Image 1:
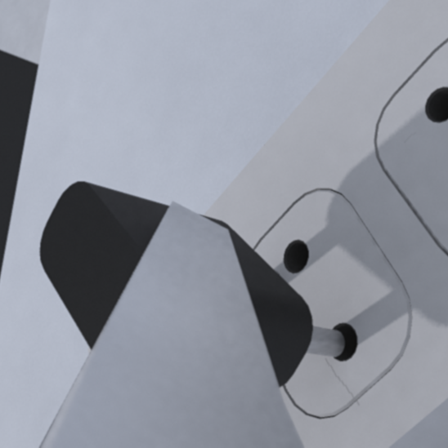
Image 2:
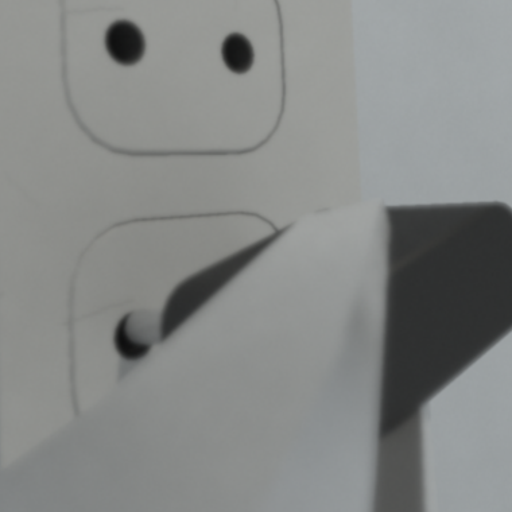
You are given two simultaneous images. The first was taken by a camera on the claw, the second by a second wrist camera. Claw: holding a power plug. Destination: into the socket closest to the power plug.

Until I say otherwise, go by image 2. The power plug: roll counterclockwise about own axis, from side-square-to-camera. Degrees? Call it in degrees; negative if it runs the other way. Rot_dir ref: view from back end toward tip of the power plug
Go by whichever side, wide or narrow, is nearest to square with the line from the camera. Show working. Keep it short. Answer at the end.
Across its tip, its midline runs from [190, 281] to [199, 309]
Square to the camera, that would run from [196, 280] to [193, 311]
So it's rolled about 26° counterclockwise
Final answer: +26
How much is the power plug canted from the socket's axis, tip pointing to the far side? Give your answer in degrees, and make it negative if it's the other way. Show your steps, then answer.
Tip at [195, 295]
30 mm back along its center line: [354, 301]
If it were straight, that would be at [354, 301]
The difference has a component of 0.2 px to the far side
At about 5.8 px/mm, that's 0.2 / 5.8 = 0.0 mm
Its back end leans asin(0.0 / 30) = 0° that way
Final answer: 0
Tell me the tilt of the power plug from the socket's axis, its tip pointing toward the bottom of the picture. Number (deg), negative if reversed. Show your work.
Tip at [195, 295]
30 mm back along its center line: [354, 301]
If it were straight, that would be at [354, 301]
The difference has a component of 0.2 px toward the bottom of the picture
At about 8.59 px/mm, that's 0.2 / 8.59 = 0.0 mm
Its back end leans asin(0.0 / 30) = 0° that way
Final answer: 0
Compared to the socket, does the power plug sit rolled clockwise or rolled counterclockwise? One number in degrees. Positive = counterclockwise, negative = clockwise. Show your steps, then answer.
Across its tip, its midline runs from [190, 281] to [199, 309]
Matched to the socket, that would run from [194, 280] to [195, 311]
So it's rolled about 17° counterclockwise
Final answer: +17
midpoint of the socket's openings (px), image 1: [318, 297]
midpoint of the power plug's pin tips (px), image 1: [303, 310]
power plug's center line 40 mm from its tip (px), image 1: [119, 273]
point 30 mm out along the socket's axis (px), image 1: [188, 268]
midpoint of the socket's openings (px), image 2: [194, 324]
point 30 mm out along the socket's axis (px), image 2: [354, 335]
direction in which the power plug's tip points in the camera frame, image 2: [-0.79, 0.09, 0.60]
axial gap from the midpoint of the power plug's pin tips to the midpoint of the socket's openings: 0.2 mm
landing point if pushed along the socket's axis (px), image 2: [194, 295]
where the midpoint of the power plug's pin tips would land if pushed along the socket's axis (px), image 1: [303, 310]
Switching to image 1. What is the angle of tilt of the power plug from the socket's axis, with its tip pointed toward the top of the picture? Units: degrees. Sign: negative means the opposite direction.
0
